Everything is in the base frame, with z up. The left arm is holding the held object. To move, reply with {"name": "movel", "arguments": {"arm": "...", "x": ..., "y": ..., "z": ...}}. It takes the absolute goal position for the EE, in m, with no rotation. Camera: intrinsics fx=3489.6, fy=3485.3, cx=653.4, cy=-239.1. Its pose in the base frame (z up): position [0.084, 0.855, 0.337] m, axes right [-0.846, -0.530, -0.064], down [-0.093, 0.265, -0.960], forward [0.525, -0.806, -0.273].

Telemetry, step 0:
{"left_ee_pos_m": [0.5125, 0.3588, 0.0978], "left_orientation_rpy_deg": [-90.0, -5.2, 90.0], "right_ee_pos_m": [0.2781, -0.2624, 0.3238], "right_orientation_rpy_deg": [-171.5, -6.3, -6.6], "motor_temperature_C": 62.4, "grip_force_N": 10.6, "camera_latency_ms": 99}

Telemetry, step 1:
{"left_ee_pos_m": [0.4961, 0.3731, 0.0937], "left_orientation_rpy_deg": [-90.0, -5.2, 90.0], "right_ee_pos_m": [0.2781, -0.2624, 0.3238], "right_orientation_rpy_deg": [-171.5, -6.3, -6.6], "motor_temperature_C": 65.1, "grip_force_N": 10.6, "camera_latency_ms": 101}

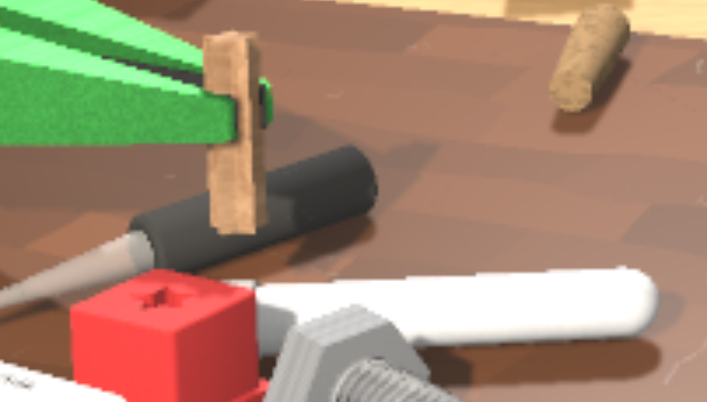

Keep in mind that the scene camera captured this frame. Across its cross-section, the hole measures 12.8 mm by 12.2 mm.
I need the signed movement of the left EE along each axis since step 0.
[-0.0164, 0.0143, -0.0041]

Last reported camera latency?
101 ms
